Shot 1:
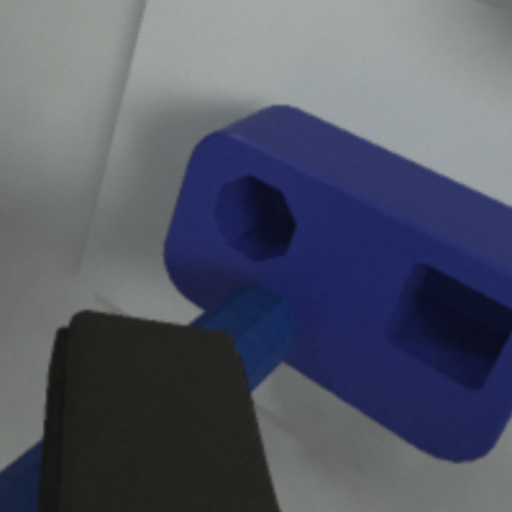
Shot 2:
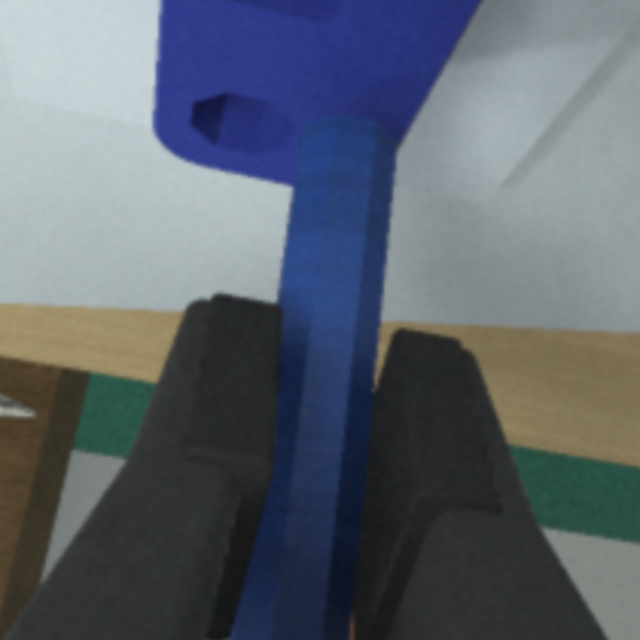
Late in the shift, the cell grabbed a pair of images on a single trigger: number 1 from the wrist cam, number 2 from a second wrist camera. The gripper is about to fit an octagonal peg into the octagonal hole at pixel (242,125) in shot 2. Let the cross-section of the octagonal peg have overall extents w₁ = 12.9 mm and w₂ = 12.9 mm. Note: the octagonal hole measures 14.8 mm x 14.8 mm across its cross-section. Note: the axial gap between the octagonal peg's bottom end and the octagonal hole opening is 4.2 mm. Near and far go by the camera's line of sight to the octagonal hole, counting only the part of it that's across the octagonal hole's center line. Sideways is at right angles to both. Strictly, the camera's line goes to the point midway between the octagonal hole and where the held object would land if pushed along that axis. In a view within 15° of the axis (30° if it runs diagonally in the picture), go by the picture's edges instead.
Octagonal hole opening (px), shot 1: (253, 219)
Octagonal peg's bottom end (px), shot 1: (261, 320)
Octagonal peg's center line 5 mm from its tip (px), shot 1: (246, 333)
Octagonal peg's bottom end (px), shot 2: (347, 142)
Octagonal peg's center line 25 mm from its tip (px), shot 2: (327, 314)
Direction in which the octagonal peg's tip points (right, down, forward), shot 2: [0.12, -0.93, 0.35]
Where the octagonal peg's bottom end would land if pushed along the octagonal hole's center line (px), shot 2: (351, 116)
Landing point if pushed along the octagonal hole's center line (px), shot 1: (272, 310)
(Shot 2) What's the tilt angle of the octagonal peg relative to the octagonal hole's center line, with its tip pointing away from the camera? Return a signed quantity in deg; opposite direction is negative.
-1
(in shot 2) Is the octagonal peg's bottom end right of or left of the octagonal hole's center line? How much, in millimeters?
15.0 mm right
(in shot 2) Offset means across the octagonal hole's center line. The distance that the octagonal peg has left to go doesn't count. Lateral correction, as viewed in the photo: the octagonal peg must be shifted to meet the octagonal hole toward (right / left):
Left
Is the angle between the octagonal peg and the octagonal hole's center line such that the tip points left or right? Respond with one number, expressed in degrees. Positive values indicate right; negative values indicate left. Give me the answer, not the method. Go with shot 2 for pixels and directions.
-1
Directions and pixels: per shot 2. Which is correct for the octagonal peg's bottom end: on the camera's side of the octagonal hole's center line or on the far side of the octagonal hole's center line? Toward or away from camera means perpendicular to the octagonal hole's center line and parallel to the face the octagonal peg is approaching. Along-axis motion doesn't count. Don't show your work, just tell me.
Camera's side
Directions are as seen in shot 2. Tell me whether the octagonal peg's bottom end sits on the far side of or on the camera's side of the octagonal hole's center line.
Camera's side
